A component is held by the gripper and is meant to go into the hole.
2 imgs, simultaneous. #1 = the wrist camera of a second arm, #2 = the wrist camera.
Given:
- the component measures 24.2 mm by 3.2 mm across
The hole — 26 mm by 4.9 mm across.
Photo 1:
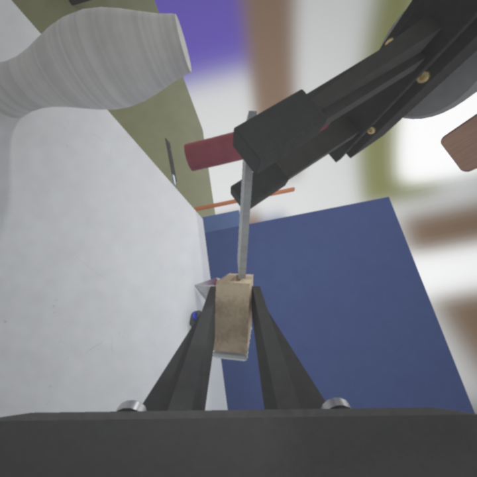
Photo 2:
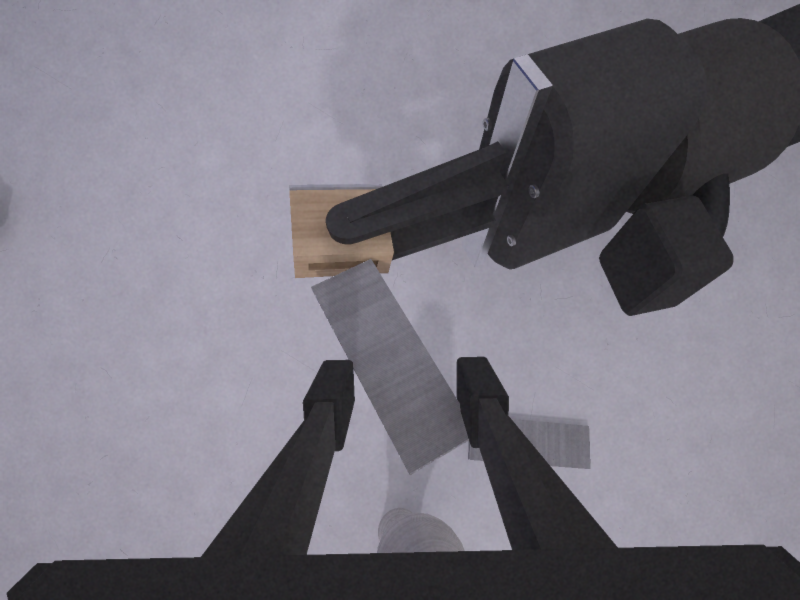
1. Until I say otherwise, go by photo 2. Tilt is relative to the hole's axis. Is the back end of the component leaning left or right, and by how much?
Right, 20°
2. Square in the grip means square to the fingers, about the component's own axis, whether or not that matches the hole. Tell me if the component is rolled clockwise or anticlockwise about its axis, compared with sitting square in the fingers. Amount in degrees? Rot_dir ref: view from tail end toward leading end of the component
0°
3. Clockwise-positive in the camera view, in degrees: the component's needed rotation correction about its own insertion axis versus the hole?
10°
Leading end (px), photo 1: (240, 268)
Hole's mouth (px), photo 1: (237, 277)
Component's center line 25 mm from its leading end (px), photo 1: (243, 223)
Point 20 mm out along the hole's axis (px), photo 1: (239, 240)
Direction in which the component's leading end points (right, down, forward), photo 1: [-0.05, 0.96, 0.27]
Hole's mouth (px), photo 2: (343, 265)
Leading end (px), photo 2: (341, 274)
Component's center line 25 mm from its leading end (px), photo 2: (373, 329)
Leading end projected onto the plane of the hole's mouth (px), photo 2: (340, 263)
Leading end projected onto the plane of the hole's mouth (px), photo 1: (240, 277)
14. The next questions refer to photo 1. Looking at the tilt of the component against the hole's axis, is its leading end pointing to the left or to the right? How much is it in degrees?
1° left
